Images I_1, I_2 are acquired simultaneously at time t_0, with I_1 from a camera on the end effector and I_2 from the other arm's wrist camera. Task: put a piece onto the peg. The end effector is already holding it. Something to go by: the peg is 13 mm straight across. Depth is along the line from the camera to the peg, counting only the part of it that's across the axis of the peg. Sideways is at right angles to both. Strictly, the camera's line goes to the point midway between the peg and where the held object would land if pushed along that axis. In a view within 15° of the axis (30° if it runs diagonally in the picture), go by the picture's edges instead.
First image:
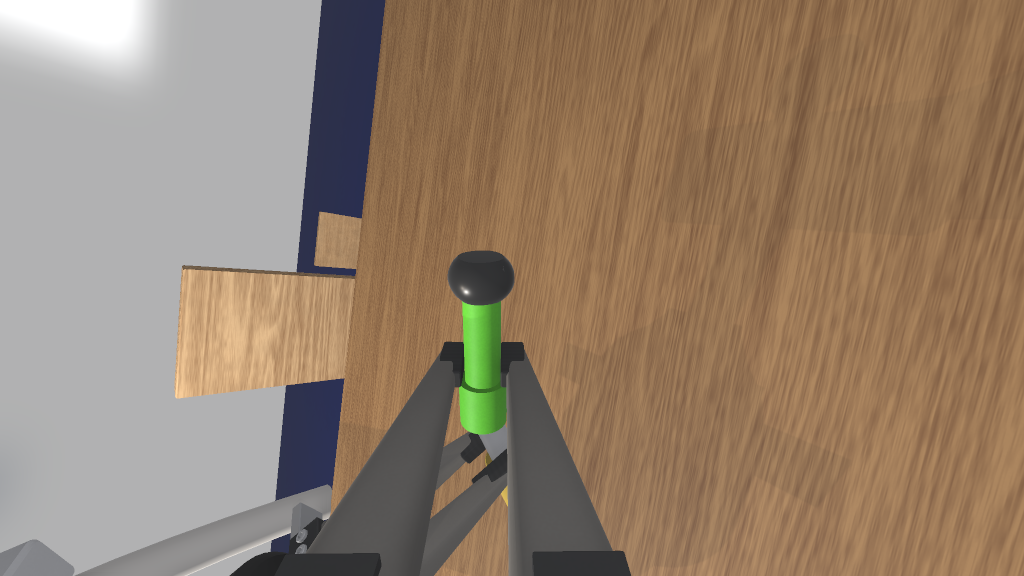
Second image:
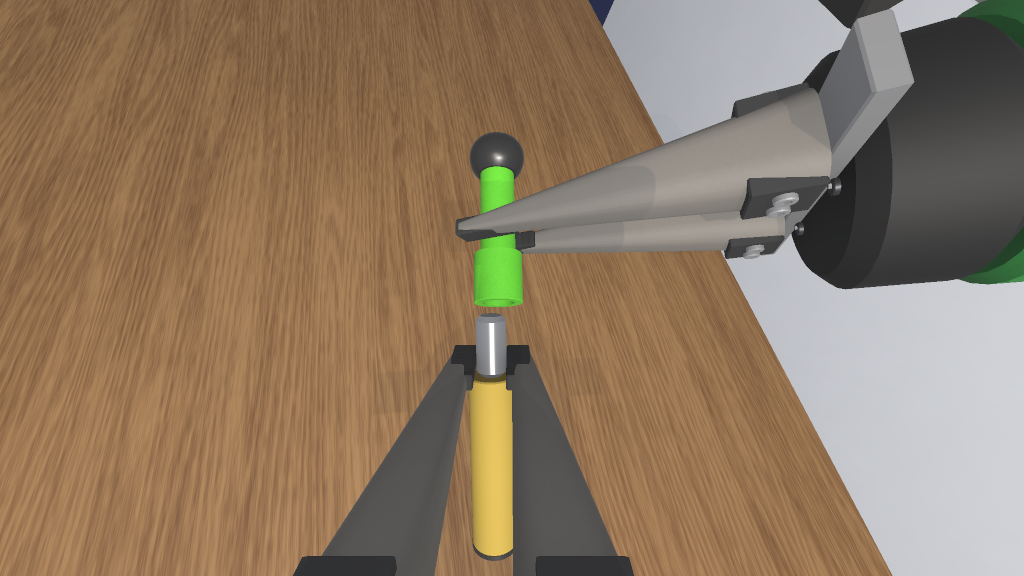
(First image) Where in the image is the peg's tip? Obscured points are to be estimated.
[487, 419]
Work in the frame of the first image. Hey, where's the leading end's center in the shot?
[483, 418]
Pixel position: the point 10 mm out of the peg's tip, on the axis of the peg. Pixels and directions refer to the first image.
[480, 405]
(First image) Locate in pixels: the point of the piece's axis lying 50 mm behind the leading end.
[481, 316]
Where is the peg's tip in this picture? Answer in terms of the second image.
[490, 315]
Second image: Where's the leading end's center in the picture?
[498, 303]
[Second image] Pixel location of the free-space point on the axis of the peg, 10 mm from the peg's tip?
[490, 291]
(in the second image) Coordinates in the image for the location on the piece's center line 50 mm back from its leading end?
[497, 192]
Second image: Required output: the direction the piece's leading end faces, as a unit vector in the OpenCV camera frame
[0.02, 0.98, -0.22]
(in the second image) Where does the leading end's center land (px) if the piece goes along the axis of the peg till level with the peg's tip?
[498, 315]
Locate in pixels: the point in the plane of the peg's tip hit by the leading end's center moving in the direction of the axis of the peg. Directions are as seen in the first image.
[487, 426]
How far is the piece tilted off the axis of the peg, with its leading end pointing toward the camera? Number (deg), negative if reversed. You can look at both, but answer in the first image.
1
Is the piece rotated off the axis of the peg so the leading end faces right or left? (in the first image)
left
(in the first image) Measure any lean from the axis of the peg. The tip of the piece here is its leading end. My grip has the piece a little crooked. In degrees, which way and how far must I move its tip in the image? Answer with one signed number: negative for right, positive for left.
-20°
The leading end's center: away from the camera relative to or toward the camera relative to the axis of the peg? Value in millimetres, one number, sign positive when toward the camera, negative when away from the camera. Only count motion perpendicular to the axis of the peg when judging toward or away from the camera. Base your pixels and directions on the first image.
3.6
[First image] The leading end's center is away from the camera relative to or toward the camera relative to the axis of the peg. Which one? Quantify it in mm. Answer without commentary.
toward, 3.6 mm
